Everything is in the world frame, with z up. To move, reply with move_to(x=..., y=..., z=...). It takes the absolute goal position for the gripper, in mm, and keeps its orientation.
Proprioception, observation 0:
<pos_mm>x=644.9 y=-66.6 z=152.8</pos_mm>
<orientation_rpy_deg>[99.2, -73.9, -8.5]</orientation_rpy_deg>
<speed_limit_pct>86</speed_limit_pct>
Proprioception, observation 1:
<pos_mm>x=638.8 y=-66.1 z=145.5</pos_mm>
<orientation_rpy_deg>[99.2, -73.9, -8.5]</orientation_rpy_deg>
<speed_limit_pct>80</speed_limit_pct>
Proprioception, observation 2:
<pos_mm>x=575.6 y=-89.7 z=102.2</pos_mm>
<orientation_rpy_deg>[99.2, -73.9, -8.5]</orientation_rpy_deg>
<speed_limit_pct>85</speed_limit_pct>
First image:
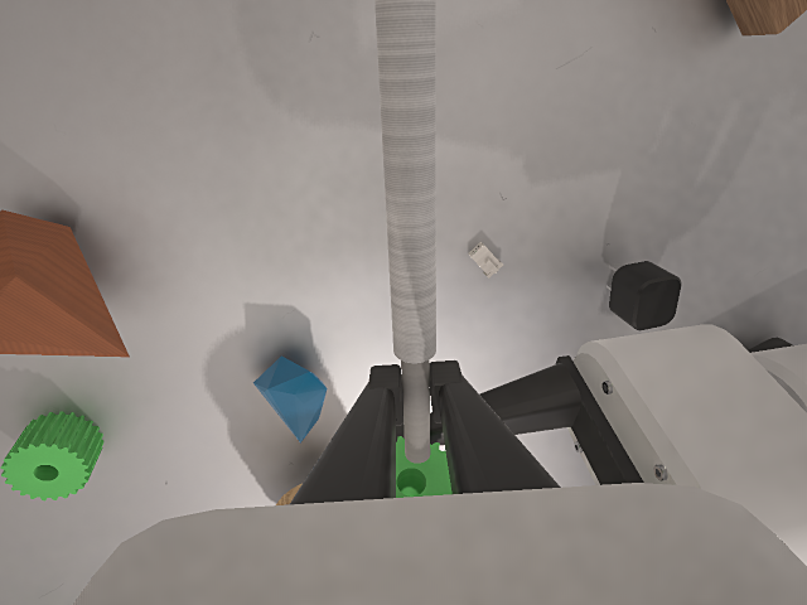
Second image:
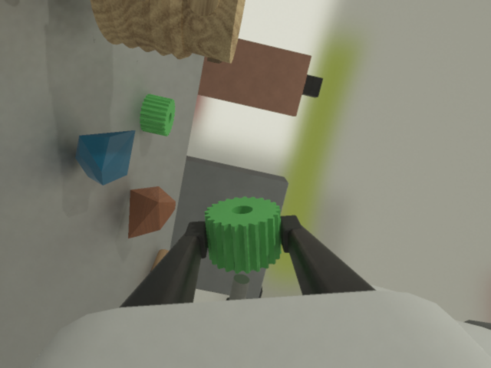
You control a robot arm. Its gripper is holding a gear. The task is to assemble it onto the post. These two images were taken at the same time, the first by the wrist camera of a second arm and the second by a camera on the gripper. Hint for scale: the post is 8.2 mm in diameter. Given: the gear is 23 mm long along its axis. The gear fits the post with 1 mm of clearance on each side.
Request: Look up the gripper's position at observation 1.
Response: x=638.8 y=-66.1 z=145.5

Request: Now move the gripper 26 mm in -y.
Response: move_to(x=575.6, y=-115.7, z=102.2)

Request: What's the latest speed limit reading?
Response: 85%
